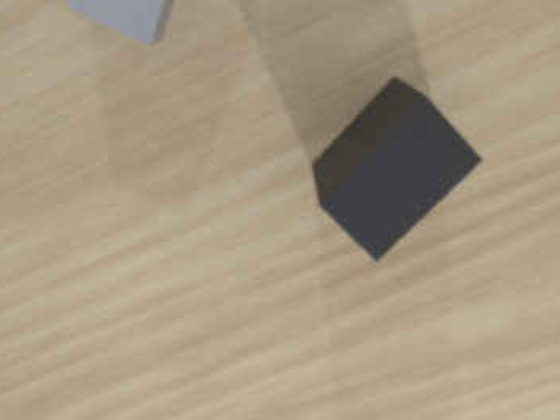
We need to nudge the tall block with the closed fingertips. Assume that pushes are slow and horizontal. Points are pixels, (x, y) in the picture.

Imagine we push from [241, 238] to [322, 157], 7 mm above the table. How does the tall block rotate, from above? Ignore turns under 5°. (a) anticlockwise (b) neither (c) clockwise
c
